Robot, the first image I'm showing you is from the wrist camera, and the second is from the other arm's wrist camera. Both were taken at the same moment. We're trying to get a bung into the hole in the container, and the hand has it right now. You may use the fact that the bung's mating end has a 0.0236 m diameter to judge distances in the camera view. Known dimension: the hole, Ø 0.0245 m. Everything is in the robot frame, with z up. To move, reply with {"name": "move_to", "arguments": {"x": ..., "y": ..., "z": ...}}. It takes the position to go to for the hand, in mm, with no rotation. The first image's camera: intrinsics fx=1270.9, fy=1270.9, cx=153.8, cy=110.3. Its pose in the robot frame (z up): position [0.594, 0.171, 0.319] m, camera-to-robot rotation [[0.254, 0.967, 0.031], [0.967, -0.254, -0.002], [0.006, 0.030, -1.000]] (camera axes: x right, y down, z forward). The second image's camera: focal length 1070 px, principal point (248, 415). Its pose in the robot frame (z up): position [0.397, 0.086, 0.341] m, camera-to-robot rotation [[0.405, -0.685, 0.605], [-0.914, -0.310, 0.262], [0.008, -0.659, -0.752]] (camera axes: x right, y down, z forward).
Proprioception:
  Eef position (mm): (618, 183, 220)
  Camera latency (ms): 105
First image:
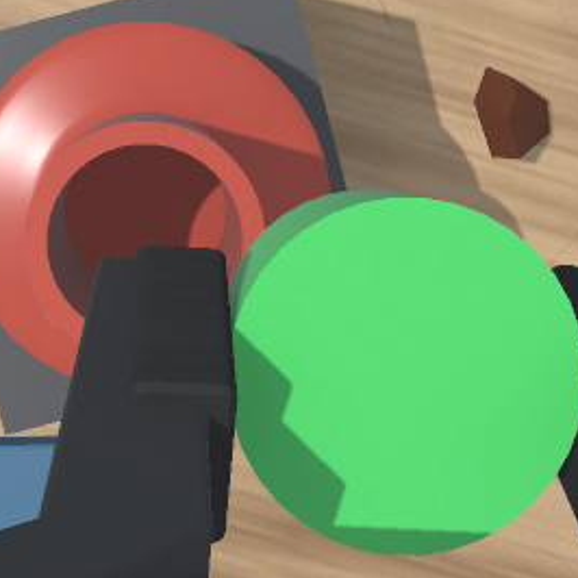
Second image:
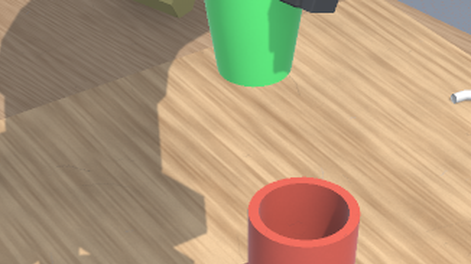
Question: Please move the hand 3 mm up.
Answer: {"name": "move_to", "arguments": {"x": 618, "y": 183, "z": 223}}

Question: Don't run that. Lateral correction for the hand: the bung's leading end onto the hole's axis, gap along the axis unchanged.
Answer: {"name": "move_to", "arguments": {"x": 613, "y": 166, "z": 220}}

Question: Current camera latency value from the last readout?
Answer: 105 ms
